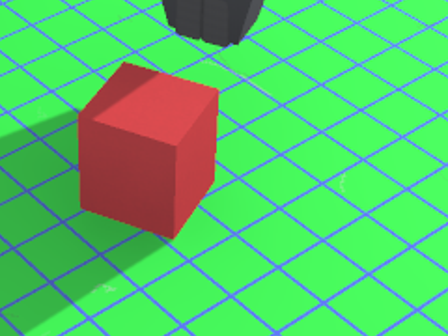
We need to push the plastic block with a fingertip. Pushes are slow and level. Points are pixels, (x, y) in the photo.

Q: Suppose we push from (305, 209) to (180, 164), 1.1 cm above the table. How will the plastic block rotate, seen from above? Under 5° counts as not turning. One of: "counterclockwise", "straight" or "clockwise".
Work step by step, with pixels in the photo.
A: In the photo, it goes mostly left.
The center of mass is at (148, 149). Projected to the push's height, it's at (148, 154).
The push's line passes through the center of mass.
Pushing left, through the center of mass, slides it with almost no turn.
Answer: straight
